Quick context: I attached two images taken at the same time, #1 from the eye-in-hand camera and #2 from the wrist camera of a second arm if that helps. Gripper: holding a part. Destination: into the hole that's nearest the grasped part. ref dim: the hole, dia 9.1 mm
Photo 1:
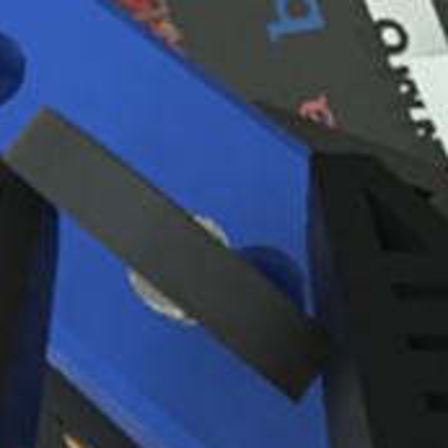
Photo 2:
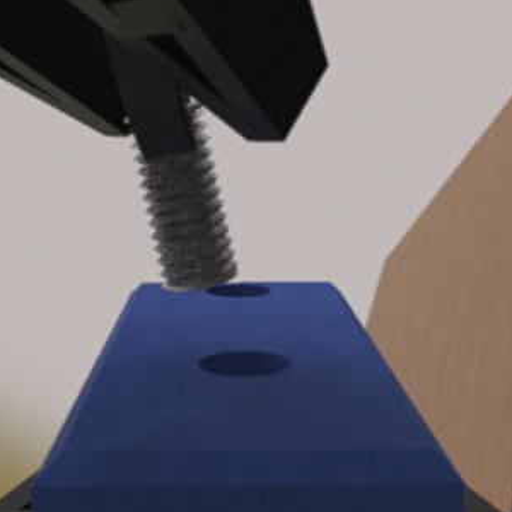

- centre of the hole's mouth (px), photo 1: (259, 292)
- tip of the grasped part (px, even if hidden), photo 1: (195, 277)
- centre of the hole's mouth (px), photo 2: (244, 363)
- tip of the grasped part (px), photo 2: (201, 281)
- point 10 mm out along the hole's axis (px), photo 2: (244, 261)
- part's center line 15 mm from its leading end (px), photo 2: (168, 132)
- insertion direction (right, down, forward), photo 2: [0.00, 0.98, 0.19]
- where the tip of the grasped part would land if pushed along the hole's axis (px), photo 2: (202, 351)
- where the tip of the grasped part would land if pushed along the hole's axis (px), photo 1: (194, 298)

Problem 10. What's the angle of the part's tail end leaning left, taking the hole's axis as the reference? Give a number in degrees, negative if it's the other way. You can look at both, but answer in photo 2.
11

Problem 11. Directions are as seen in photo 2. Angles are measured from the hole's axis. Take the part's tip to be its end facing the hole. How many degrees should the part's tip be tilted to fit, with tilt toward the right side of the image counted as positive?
-11°

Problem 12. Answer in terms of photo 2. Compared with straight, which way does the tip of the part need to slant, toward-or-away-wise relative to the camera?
Toward the camera

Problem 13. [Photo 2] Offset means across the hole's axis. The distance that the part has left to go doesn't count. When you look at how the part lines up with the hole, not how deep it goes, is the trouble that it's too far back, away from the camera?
Yes

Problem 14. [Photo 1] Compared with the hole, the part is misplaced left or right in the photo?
Left
